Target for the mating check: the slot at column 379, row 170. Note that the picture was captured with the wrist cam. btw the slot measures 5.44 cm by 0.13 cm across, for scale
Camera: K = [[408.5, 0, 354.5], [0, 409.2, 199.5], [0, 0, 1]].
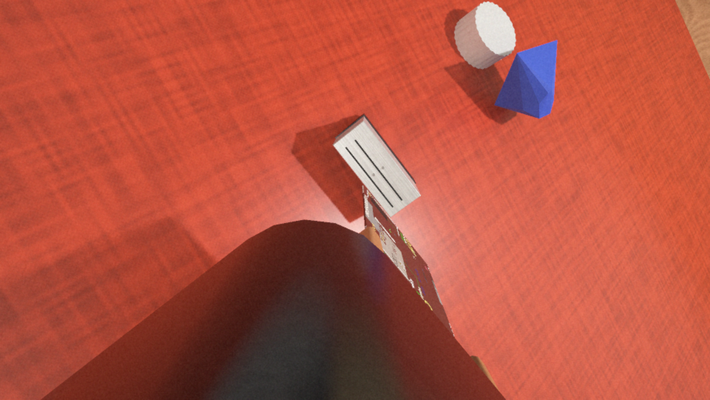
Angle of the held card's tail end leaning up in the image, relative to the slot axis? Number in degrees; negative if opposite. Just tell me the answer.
-1
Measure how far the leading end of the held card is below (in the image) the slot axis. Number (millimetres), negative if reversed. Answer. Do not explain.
11
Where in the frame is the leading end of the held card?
(395, 226)
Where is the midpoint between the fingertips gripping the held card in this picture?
(415, 307)
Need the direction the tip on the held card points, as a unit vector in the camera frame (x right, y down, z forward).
[0.00, -0.30, 0.96]
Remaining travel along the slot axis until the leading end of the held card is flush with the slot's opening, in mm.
Hard to tell when looking along the axis: about 62 to 92 mm. A look from the side would settle it.
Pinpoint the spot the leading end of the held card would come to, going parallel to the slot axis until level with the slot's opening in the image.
(387, 185)
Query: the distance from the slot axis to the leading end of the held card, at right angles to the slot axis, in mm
12
